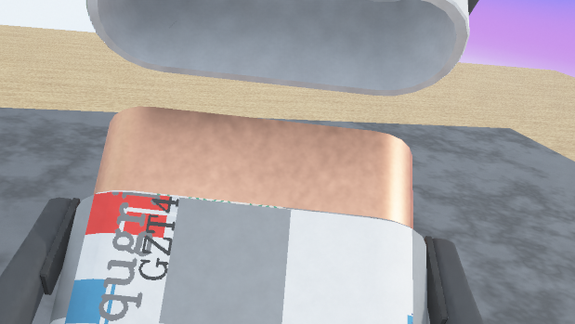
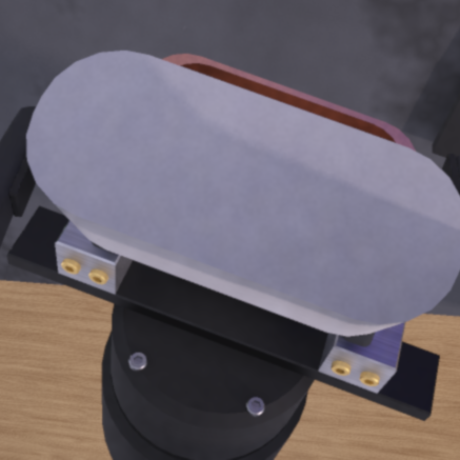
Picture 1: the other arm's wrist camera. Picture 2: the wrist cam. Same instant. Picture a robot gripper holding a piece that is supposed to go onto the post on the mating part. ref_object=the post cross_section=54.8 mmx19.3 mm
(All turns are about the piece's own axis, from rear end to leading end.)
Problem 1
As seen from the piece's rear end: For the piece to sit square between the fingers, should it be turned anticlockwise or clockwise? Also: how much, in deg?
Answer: 14° anticlockwise

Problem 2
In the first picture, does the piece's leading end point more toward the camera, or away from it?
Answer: toward

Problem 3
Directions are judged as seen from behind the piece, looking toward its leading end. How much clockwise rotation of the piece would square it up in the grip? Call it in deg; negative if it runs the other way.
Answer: -14

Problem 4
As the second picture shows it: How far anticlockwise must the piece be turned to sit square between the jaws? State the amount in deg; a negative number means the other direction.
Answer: 14

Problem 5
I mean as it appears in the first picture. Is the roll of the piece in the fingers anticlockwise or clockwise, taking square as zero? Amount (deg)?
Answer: 14° anticlockwise

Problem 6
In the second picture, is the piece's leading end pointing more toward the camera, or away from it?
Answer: away
